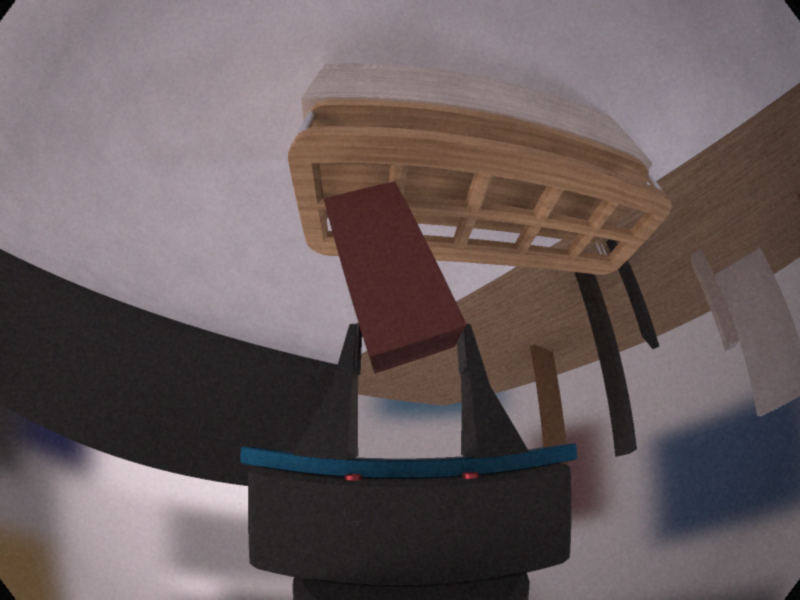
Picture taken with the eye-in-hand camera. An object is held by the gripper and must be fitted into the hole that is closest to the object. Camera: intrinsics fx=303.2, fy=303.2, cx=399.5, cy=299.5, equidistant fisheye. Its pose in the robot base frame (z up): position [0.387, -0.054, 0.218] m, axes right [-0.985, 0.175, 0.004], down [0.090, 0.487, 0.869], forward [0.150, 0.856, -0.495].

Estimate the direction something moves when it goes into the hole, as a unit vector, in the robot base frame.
[0.00, 0.00, -1.00]
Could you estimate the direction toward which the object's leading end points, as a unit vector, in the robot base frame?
[0.31, -0.08, -0.95]
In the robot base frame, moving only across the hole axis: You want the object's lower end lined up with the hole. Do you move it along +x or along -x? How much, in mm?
+x, 3.0 mm
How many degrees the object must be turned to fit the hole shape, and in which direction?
5° clockwise
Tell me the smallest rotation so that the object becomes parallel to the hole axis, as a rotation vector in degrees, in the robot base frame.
[5, 18, 0]
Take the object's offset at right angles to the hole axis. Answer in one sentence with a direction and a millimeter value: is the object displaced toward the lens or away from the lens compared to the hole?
It is displaced 5.2 mm away from the lens.
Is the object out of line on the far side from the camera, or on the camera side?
On the far side from the camera, 5.2 mm.
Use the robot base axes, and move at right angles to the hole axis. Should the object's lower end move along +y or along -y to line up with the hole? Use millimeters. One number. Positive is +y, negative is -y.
-6.8
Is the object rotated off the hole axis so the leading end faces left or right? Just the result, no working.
Left
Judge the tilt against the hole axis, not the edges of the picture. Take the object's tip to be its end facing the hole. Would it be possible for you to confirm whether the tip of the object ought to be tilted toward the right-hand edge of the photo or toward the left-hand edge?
It ought to be tilted toward the right-hand edge.
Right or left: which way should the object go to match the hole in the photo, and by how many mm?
Left, 5.3 mm
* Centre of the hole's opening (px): (353, 185)
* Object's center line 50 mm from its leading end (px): (395, 294)
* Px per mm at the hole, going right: 2.1
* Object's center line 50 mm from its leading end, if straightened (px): (352, 298)
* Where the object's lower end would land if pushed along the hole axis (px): (363, 194)
